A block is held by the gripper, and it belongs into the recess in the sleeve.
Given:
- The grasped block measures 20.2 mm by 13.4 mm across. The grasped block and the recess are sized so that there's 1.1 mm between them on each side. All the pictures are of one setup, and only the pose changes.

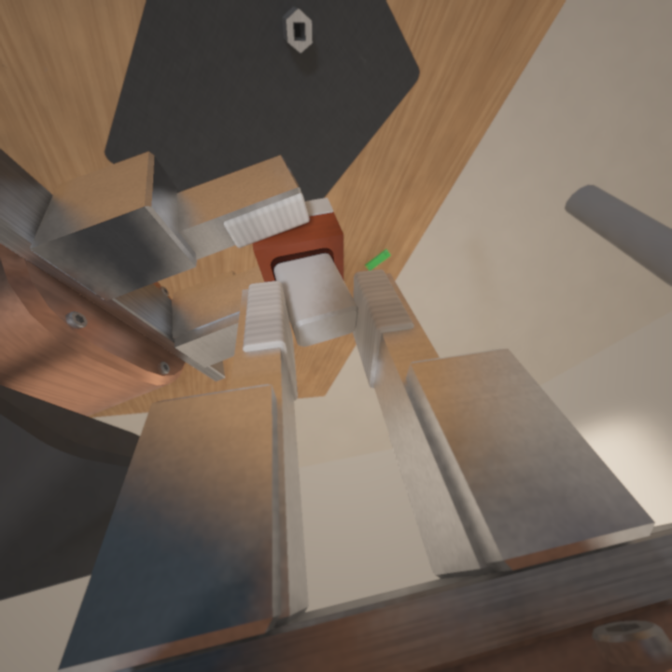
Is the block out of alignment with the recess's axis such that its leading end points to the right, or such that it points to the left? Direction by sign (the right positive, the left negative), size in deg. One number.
-5
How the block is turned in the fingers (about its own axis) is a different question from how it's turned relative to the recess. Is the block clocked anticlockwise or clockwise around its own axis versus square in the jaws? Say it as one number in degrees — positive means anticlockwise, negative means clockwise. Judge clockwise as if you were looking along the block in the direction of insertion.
0
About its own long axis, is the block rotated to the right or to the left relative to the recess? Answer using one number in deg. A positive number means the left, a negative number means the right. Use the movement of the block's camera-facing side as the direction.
-2
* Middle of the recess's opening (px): (304, 269)
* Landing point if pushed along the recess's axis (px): (303, 270)
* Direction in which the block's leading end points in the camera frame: [-0.35, -0.79, 0.51]
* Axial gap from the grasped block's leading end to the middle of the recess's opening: 1.0 mm

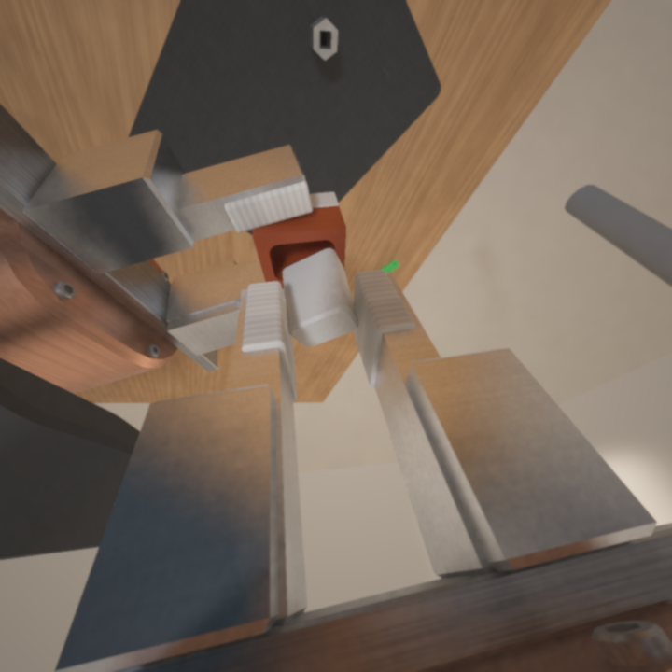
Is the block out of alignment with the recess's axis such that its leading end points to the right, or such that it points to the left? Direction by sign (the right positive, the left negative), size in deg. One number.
0
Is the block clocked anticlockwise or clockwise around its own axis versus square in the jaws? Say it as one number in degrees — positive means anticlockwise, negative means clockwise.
23
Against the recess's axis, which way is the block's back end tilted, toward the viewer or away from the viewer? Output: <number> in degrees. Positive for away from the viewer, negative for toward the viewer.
2
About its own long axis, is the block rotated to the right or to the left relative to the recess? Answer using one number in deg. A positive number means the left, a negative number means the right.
23
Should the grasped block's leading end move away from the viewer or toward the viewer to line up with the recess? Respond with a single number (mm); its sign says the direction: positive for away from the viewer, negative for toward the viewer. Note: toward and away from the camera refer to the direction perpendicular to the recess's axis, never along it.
-3.0
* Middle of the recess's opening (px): (303, 261)
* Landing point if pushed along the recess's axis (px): (313, 267)
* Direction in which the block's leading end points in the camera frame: [-0.17, -0.83, 0.53]
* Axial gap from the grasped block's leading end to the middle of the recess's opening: 1.6 mm

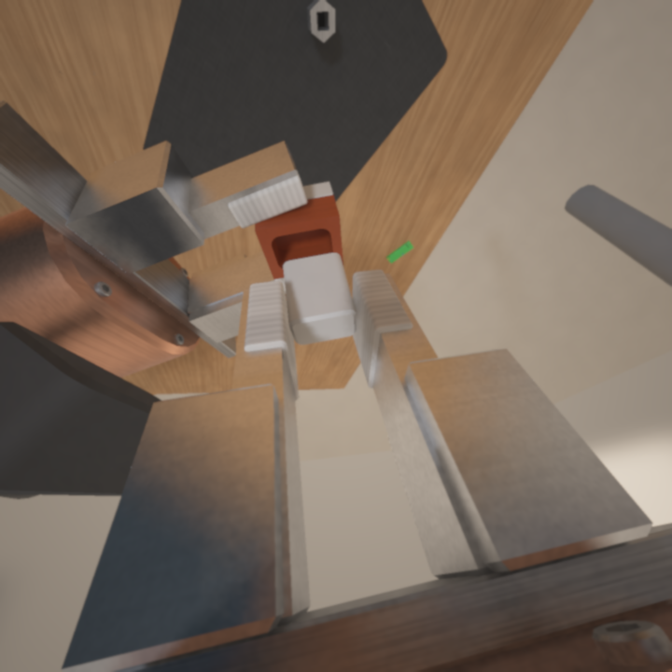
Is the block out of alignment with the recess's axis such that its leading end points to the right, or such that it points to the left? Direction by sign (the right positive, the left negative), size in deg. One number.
0
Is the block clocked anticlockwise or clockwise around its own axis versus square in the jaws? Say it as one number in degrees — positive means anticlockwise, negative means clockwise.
5
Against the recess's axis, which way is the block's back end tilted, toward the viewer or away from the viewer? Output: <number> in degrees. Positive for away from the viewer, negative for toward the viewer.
0
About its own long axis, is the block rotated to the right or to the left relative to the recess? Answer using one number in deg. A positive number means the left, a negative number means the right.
0
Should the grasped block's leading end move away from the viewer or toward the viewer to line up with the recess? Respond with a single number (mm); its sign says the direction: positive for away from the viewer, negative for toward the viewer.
0.1
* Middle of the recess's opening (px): (303, 250)
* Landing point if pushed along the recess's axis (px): (309, 249)
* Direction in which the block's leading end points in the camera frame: [-0.17, -0.83, 0.53]
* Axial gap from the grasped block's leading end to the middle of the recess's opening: 11.6 mm

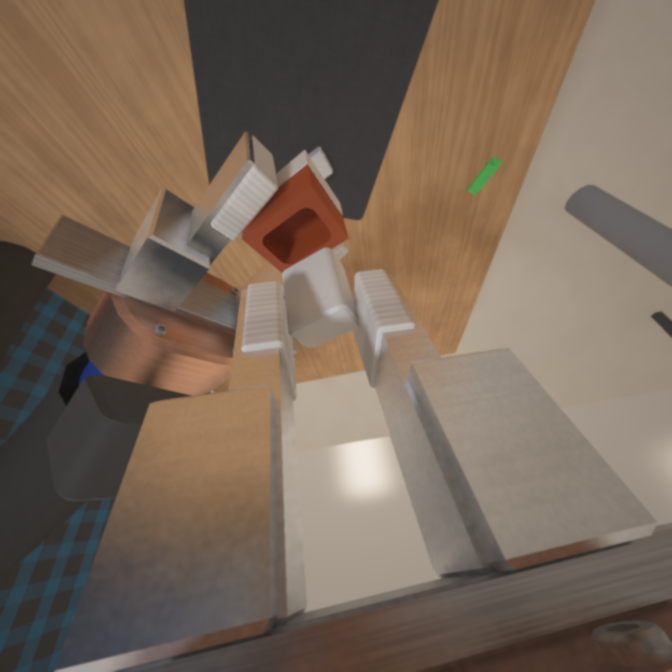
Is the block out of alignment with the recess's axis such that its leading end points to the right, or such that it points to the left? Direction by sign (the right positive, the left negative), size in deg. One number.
-2
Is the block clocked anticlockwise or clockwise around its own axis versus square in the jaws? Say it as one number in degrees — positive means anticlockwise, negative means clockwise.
28
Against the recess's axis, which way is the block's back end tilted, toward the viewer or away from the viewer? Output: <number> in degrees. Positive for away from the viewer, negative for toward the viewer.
-2
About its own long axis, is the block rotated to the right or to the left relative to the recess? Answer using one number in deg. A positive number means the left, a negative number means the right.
-5
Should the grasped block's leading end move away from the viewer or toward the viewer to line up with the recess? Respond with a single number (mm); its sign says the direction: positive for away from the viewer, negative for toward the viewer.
-6.7
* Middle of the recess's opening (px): (297, 238)
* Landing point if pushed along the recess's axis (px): (310, 252)
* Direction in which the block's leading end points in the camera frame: [-0.18, -0.83, 0.53]
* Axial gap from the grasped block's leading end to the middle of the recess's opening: 9.3 mm

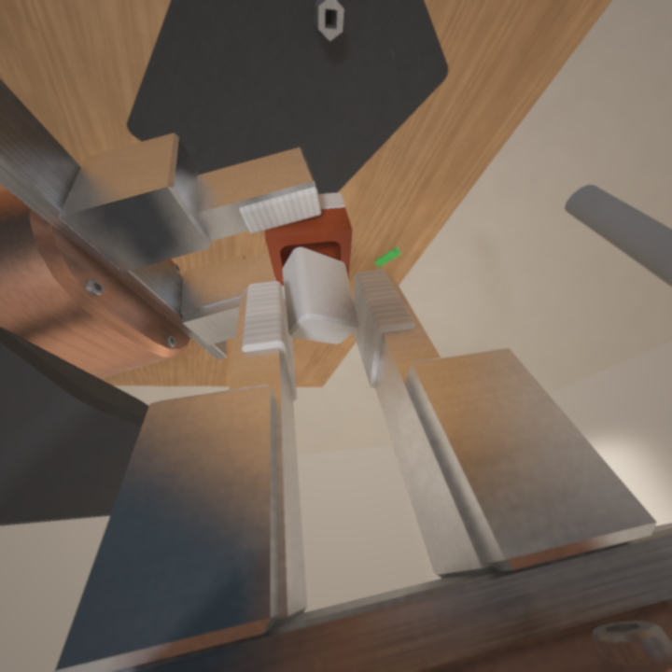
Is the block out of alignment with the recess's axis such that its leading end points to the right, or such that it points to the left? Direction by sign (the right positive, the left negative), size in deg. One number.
1
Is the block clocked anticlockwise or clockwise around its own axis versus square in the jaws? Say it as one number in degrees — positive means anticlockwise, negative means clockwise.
-31
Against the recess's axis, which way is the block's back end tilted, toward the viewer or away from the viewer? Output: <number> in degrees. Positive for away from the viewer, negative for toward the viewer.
4
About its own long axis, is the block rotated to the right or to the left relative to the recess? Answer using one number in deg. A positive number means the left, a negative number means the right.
-31
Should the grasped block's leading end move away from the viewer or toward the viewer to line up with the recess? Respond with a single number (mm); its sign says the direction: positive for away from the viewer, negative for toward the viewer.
3.1
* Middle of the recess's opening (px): (311, 260)
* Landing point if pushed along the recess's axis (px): (311, 253)
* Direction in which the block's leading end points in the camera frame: [-0.16, -0.88, 0.44]
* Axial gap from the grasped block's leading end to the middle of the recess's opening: 6.5 mm

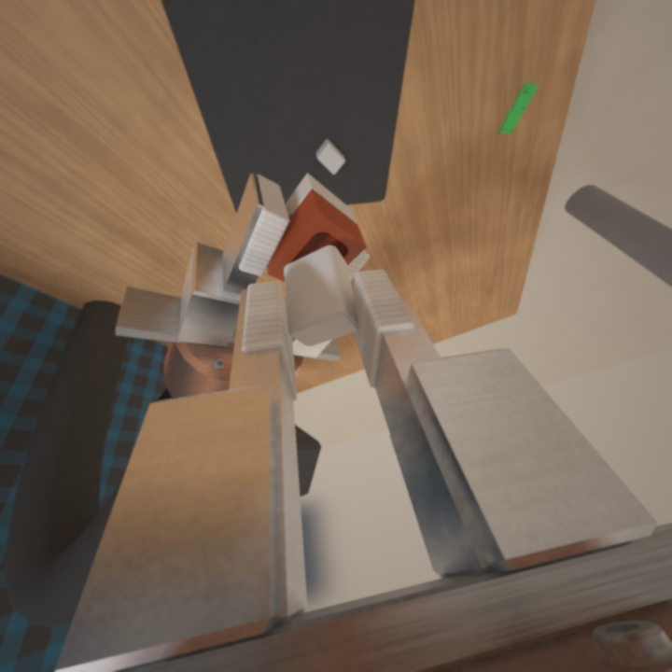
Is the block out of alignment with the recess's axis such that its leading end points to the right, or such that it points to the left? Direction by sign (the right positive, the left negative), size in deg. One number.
5
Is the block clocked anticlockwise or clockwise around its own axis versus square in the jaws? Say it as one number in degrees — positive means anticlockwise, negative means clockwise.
27
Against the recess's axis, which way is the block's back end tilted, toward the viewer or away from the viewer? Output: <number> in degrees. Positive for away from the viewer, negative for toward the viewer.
4
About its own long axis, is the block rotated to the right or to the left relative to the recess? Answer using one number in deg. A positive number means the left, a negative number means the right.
-21
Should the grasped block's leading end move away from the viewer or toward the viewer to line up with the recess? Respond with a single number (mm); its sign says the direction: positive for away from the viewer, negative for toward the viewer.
1.7
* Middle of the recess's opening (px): (316, 261)
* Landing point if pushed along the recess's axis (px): (313, 258)
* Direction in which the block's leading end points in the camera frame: [-0.13, -0.89, 0.43]
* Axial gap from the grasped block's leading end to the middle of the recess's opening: 4.0 mm

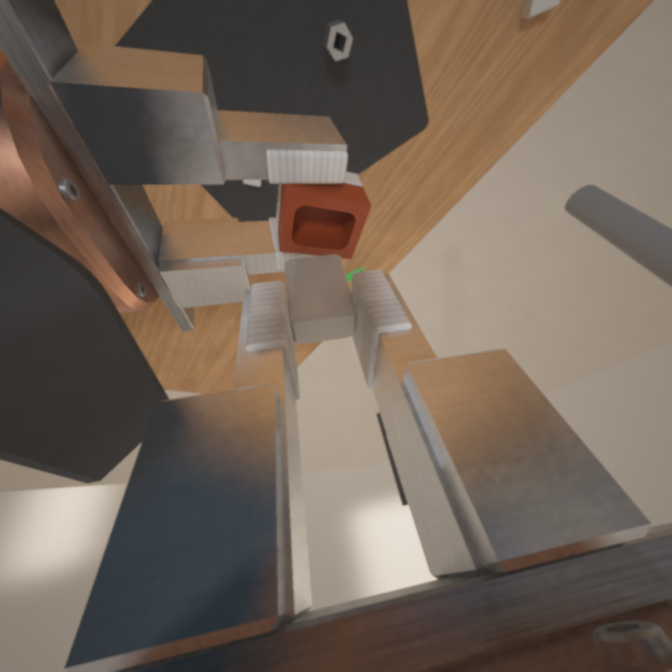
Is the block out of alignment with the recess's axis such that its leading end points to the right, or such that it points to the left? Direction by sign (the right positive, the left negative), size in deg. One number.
0
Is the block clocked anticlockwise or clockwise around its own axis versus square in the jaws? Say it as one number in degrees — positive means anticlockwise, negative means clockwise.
0
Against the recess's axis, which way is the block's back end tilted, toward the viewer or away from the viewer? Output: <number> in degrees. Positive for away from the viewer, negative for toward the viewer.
0
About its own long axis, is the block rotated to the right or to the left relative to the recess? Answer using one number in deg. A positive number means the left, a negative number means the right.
14
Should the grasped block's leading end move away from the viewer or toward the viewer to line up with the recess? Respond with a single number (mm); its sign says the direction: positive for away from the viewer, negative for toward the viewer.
-6.1
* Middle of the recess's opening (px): (323, 229)
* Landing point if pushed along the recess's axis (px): (309, 247)
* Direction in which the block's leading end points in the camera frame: [-0.18, -0.83, 0.53]
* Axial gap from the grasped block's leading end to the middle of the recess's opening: 13.2 mm

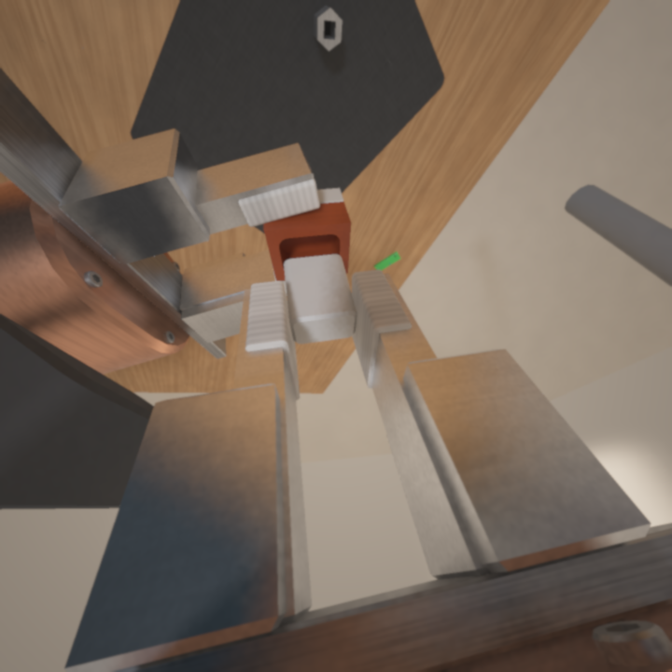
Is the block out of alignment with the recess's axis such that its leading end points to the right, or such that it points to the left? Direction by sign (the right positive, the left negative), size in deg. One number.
0
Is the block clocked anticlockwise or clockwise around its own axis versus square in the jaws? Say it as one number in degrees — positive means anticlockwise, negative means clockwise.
0
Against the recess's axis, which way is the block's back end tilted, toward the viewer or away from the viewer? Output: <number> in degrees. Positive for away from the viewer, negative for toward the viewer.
0
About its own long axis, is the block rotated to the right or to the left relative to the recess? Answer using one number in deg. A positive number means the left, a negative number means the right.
0
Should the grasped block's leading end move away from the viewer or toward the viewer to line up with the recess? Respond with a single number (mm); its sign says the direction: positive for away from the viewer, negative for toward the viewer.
0.0
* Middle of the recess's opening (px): (310, 254)
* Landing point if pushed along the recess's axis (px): (310, 254)
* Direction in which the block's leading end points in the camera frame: [-0.17, -0.83, 0.53]
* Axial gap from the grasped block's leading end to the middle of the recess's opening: 8.6 mm
